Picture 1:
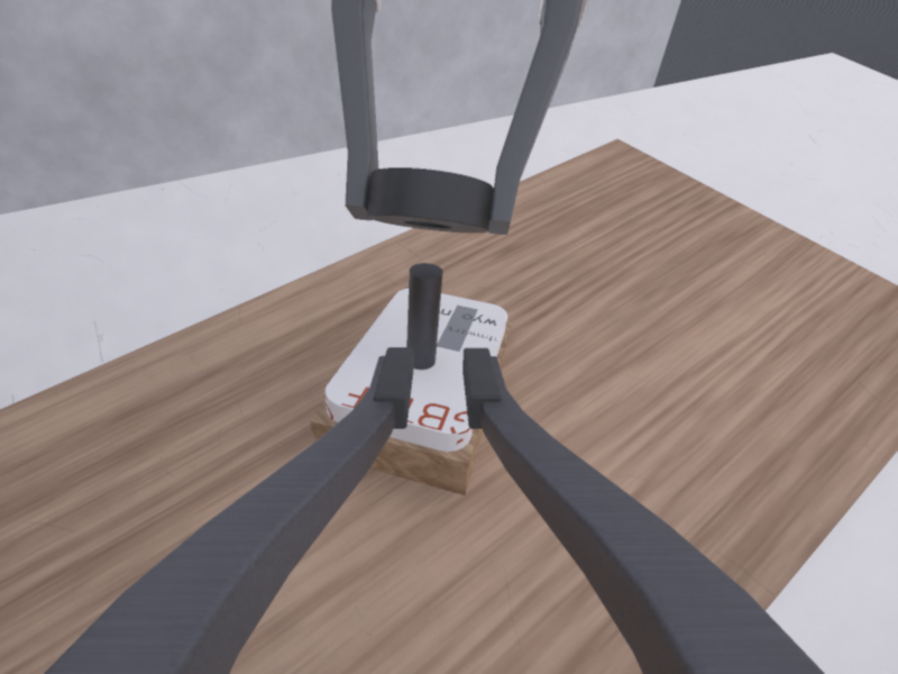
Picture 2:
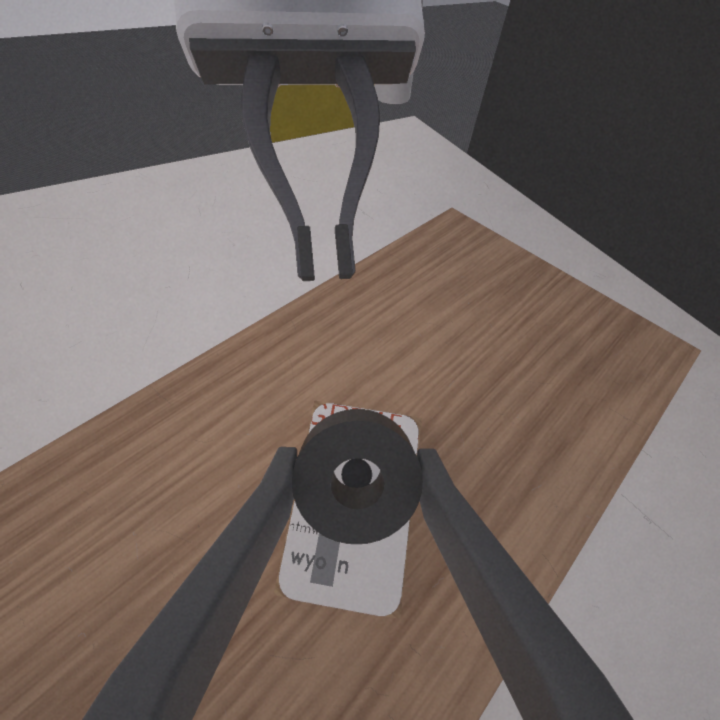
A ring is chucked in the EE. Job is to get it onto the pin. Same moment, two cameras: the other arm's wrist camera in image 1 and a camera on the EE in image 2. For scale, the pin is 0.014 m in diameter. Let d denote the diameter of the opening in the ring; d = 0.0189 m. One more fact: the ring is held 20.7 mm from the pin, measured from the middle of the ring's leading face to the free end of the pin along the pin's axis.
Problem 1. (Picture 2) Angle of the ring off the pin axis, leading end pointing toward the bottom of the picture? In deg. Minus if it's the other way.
-27

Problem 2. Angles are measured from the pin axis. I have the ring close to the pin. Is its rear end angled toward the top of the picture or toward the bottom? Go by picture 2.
Bottom

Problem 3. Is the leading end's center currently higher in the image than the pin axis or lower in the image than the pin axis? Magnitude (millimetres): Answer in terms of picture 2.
higher, 2.6 mm

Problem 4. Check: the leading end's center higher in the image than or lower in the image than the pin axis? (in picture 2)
higher

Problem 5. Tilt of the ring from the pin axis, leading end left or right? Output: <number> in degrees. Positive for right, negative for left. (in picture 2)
-1
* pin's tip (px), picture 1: (426, 270)
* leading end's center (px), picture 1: (428, 225)
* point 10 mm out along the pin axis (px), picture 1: (427, 248)
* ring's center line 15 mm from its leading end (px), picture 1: (432, 184)
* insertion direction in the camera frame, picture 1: [-0.08, 0.82, 0.57]
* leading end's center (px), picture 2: (356, 465)
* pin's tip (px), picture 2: (356, 474)
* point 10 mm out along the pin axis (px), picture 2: (356, 473)
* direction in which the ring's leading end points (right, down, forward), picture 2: [-0.02, -0.13, 0.99]
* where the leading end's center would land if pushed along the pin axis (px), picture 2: (356, 468)
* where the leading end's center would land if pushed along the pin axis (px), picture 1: (425, 273)

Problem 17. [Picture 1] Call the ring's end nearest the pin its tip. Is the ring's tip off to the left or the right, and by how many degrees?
The left, 2°
